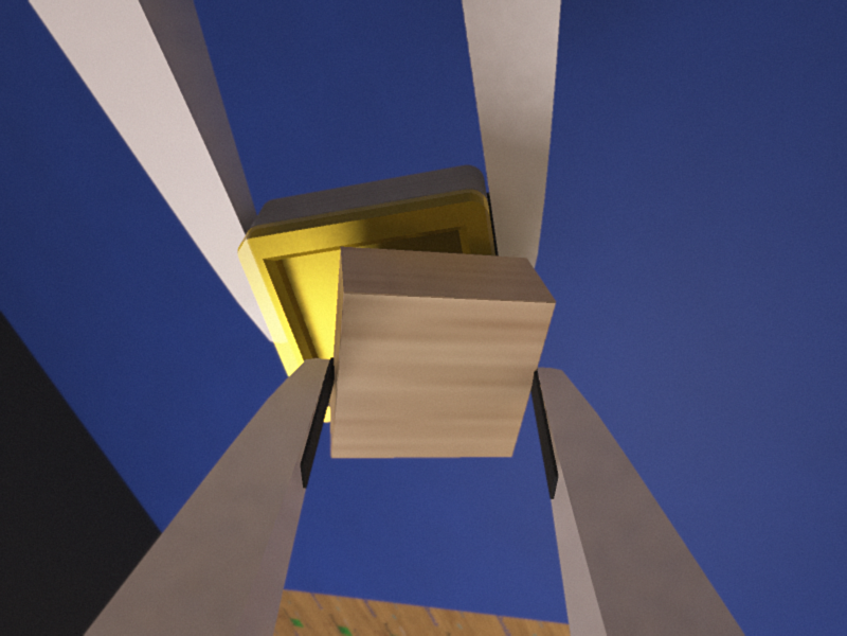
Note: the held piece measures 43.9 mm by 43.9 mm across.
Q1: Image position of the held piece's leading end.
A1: (423, 332)

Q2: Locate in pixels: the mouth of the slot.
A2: (385, 326)

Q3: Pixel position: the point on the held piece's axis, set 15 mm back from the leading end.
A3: (433, 367)

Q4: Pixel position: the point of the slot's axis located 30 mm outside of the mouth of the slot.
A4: (374, 405)

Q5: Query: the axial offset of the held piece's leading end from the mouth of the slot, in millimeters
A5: 6.9

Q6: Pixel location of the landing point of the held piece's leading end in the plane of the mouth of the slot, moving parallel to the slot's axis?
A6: (424, 316)

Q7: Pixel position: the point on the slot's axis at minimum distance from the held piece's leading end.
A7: (383, 342)

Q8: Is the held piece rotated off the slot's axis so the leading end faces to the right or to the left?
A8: left

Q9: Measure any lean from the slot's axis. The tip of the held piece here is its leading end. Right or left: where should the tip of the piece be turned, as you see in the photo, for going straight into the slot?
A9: right

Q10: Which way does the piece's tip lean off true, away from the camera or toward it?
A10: Away

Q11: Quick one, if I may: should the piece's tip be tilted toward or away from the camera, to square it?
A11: Toward

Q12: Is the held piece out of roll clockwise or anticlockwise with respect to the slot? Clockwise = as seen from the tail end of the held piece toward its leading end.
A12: clockwise

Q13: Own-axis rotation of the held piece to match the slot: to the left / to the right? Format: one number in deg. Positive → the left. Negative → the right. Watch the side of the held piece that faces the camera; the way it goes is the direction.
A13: 19

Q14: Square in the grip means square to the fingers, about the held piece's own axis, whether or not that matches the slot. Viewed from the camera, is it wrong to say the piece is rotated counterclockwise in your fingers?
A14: Yes

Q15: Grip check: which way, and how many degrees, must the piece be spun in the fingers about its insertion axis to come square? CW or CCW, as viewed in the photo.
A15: CCW 6°

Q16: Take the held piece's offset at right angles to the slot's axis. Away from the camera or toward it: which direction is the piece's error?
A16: Toward the camera.

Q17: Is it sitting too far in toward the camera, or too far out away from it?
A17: Too far in toward the camera
